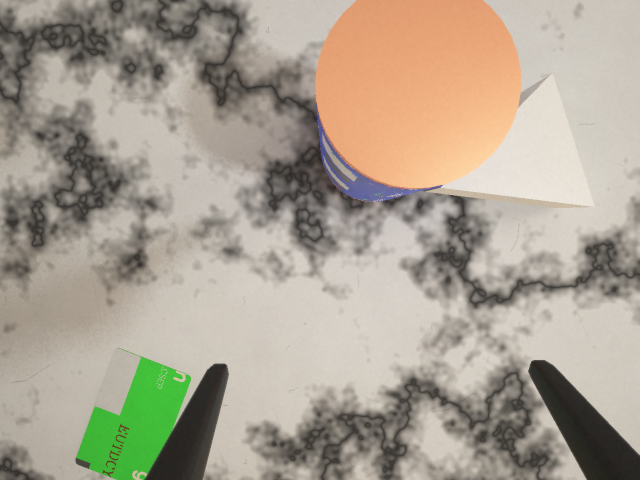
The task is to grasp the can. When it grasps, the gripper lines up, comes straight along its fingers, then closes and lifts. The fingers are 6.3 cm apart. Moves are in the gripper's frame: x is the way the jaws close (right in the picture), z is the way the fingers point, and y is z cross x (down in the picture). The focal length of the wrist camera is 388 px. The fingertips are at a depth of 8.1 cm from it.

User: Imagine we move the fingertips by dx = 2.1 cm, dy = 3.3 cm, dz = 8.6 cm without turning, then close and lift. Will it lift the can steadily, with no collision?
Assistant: No.

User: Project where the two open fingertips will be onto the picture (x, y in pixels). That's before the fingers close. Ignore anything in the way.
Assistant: (326, 274) and (468, 272)

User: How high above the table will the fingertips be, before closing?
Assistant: 7.9 cm
